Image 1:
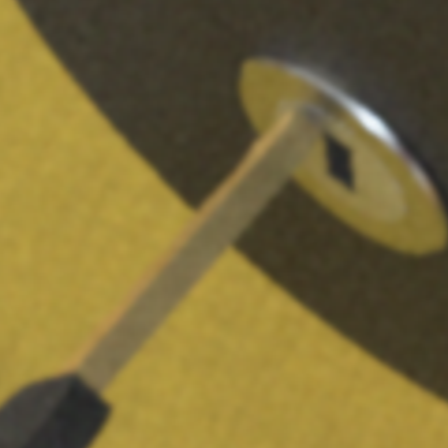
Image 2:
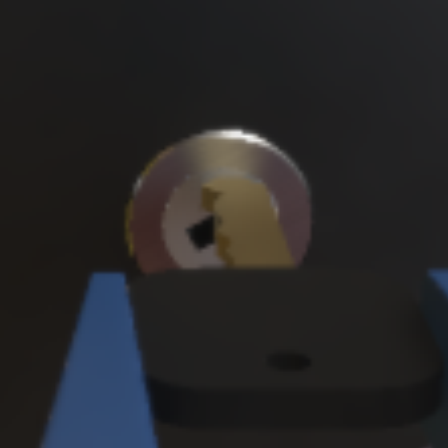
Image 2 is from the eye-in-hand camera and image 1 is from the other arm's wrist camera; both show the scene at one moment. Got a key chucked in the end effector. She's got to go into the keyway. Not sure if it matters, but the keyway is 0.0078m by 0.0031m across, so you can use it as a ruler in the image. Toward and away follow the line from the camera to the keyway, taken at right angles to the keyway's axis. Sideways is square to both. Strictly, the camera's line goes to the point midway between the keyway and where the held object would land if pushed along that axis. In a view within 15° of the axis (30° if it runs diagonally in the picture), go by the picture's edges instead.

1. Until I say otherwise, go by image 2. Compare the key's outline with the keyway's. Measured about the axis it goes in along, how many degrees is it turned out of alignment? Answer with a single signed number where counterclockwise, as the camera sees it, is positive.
-30 degrees
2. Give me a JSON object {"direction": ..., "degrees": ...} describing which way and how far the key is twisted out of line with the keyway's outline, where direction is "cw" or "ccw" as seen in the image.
{"direction": "cw", "degrees": 30}
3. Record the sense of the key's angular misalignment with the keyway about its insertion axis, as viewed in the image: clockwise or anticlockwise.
clockwise
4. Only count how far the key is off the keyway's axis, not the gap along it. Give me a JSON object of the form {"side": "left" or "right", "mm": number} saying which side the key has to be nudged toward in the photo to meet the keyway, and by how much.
{"side": "left", "mm": 2.2}
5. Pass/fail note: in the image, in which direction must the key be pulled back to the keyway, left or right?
Left
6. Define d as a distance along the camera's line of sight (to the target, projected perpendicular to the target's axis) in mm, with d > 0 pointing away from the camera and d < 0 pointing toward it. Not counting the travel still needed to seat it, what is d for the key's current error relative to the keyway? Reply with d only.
-3.9
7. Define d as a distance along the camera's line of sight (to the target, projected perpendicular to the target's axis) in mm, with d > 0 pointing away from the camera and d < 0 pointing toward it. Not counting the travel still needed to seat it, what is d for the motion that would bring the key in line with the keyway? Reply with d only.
3.9
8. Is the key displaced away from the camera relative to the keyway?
No
